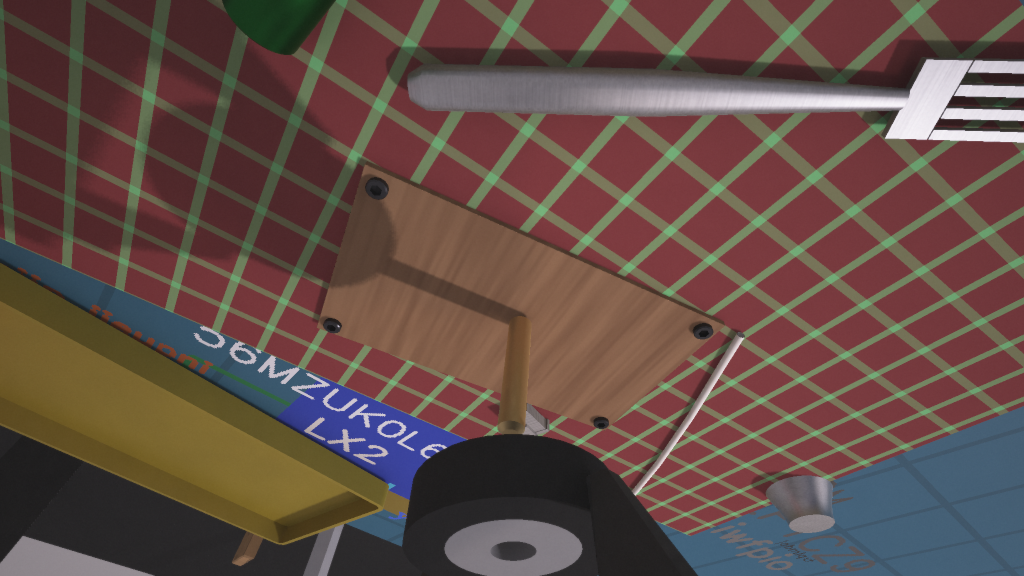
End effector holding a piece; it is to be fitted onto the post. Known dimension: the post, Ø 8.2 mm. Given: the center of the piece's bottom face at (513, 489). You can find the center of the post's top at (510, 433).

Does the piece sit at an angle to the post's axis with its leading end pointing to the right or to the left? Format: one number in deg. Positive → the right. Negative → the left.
-4
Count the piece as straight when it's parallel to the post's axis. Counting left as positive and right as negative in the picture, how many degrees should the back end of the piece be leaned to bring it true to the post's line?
4°
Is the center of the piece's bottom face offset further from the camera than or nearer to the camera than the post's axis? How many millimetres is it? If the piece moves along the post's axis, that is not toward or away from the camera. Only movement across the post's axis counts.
nearer, 2.8 mm
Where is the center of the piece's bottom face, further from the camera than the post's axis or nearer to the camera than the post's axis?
nearer
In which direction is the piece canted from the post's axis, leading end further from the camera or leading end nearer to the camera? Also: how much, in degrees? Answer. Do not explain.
further, 1°
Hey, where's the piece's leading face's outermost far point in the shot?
(509, 534)
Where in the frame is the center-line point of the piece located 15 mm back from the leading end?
(513, 551)
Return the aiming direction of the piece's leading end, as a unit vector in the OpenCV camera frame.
[0.00, -0.63, 0.77]
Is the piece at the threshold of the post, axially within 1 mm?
no
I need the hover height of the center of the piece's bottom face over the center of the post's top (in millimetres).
18.1 mm
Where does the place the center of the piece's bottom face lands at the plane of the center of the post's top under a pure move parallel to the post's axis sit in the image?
(517, 429)
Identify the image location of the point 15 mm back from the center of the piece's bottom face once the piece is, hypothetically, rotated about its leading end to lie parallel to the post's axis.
(508, 551)
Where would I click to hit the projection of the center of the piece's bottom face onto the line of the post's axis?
(505, 494)
